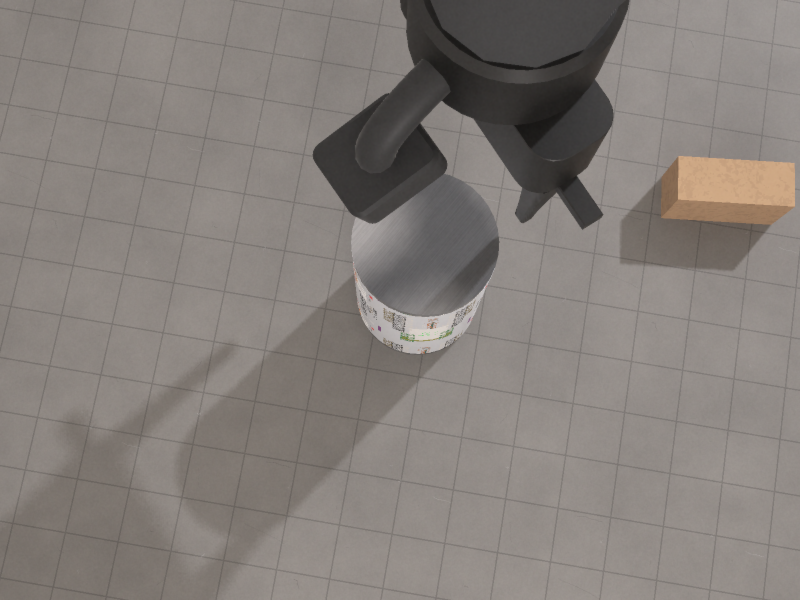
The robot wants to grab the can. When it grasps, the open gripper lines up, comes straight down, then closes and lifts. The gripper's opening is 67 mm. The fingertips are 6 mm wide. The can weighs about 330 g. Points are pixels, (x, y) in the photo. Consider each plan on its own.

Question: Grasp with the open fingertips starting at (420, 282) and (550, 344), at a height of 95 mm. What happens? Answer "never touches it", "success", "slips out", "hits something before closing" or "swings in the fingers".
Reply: hits something before closing

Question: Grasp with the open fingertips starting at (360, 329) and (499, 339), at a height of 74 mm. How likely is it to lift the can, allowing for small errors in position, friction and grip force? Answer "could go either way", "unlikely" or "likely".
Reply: unlikely
